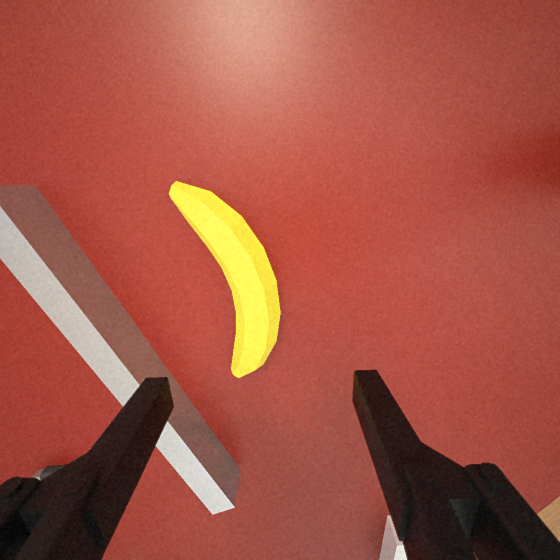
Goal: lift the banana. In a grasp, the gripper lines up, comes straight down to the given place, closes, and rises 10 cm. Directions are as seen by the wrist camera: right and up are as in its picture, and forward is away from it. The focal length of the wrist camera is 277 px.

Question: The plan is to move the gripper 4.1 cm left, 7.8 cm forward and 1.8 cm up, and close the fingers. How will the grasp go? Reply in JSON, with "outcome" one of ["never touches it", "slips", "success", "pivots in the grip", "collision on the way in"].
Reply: {"outcome": "collision on the way in"}

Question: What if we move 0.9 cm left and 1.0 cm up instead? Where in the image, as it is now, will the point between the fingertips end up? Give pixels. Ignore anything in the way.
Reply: [236, 362]
